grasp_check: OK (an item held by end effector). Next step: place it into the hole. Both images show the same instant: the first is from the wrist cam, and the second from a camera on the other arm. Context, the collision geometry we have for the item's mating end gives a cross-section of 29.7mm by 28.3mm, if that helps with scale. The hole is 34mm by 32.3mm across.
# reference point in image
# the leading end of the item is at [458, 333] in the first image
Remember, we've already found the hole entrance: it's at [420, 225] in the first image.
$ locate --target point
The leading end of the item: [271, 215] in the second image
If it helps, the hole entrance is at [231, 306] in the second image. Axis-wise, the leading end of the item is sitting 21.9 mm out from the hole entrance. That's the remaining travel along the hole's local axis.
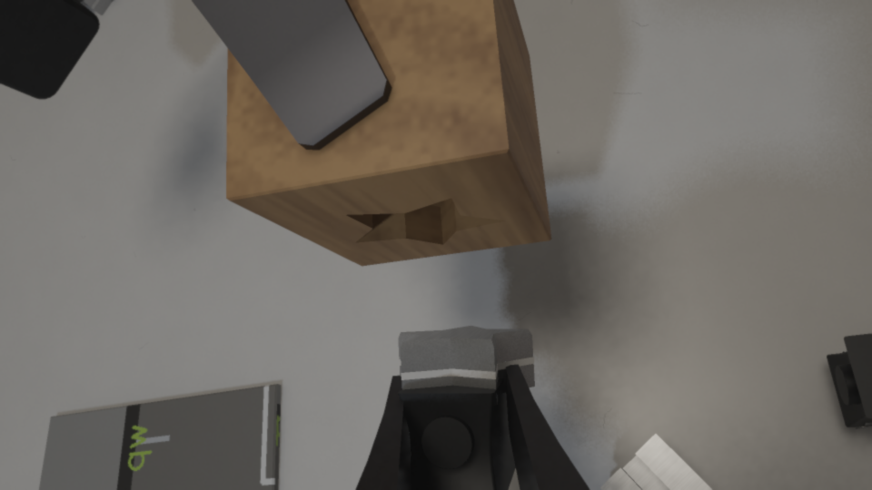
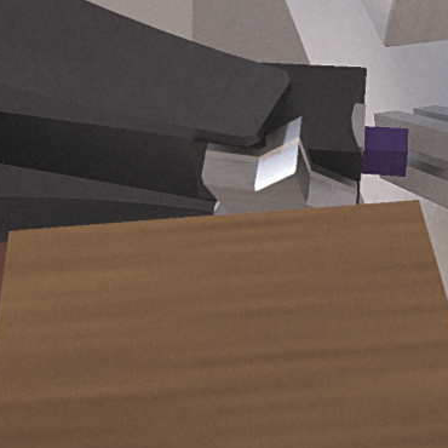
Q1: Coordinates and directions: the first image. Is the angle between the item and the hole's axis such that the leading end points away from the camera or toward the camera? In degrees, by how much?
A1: toward, 13 degrees
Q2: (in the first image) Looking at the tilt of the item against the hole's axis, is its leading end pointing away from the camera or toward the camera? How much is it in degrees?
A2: toward, 13 degrees
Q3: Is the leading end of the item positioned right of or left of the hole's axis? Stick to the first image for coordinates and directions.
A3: right
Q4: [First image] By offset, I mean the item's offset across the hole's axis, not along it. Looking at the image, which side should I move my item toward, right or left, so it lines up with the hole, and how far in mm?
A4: Left, 6.4 mm
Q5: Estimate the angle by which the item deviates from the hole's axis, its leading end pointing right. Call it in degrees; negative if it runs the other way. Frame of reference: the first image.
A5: 1
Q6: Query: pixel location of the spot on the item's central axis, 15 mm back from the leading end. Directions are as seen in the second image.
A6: [279, 153]
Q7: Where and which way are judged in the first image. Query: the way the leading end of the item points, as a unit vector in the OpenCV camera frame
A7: [-0.05, -1.00, 0.03]
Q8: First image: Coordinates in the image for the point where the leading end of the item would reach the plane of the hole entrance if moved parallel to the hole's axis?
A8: [450, 233]
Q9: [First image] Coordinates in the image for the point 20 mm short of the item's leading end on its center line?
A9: [463, 428]
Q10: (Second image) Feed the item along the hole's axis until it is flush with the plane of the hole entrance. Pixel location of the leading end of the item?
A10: [284, 316]
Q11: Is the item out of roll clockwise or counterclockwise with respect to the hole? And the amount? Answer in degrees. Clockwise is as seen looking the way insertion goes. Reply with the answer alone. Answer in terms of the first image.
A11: clockwise, 2 degrees
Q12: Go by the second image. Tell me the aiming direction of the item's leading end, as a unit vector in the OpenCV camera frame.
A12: [-0.16, 0.77, -0.62]
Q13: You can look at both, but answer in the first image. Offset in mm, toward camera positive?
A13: -7.4 mm
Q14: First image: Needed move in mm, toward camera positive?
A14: 7.4 mm
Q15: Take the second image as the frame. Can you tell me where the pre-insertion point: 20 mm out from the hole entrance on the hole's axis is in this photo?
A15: [224, 213]
